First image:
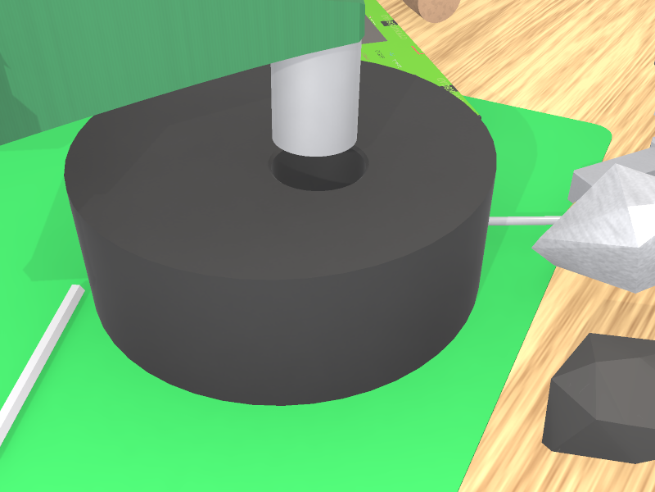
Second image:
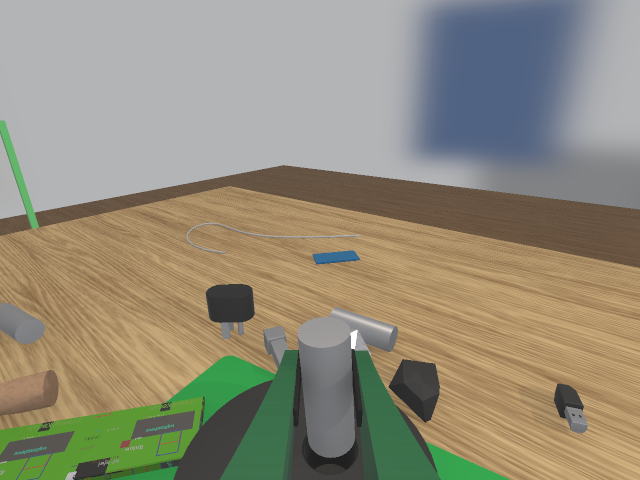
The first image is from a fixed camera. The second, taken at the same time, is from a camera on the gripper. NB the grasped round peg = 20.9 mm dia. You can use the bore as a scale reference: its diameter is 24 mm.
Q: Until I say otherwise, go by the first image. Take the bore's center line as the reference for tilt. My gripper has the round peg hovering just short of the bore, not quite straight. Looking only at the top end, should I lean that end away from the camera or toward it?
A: Toward the camera.

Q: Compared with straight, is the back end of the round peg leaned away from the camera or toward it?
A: Away from the camera

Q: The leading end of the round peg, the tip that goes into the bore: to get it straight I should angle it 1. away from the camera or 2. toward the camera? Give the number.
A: 1

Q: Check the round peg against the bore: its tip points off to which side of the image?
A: Left

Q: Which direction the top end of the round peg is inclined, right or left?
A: It is inclined to the right.

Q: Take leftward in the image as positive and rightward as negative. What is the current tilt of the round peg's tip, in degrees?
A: 2°

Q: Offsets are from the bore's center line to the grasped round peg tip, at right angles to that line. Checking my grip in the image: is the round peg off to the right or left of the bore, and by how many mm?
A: Left, 0.9 mm

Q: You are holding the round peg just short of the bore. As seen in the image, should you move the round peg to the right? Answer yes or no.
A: Yes

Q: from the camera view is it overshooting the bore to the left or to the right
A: to the left
